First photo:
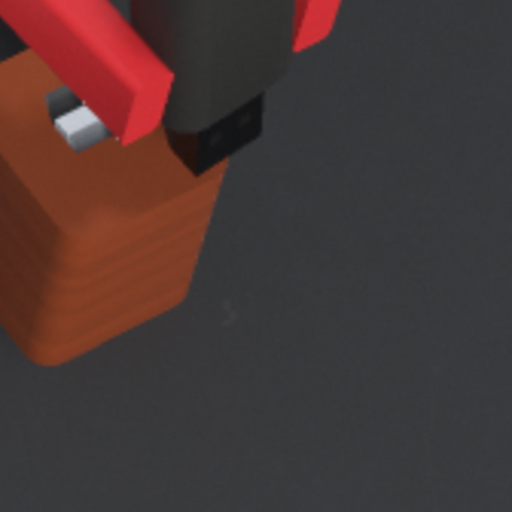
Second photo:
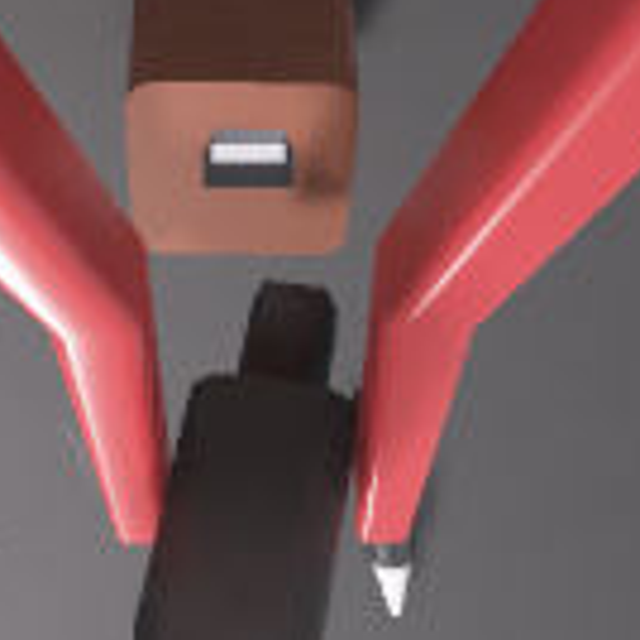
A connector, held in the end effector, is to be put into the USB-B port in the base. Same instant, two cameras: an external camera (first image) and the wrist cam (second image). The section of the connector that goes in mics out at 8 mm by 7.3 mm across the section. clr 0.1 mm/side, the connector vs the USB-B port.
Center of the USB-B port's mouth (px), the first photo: (88, 110)
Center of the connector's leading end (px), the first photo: (206, 132)
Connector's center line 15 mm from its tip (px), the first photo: (210, 54)
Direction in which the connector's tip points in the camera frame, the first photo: [0.11, 0.41, 0.91]
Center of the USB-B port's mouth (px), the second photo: (249, 159)
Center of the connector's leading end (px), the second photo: (295, 306)
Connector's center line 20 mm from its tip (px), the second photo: (259, 489)
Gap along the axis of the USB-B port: 7.5 mm
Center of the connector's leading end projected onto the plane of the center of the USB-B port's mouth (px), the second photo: (294, 245)
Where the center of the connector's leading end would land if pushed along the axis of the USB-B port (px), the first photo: (193, 175)
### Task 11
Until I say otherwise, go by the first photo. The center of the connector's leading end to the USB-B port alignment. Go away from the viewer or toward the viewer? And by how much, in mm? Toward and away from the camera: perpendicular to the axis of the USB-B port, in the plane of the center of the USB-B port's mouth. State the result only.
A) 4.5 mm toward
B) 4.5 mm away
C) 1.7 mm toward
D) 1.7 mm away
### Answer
B
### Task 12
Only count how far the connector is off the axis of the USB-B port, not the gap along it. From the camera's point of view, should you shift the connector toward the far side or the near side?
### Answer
The far side
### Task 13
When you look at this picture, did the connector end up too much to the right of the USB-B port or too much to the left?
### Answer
right
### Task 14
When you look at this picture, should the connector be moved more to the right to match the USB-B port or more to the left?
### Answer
left
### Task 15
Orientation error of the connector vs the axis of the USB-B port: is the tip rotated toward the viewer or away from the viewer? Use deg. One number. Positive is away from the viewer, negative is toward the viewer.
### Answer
7
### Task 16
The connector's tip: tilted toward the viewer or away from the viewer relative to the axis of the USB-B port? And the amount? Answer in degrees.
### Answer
7 deg away
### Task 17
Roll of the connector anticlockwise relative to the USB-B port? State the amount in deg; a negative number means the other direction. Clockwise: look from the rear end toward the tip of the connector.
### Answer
2
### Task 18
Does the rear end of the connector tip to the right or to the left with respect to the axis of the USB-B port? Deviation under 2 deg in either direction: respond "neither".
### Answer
Left
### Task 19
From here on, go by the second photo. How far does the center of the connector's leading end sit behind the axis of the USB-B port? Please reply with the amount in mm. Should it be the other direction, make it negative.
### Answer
12.0
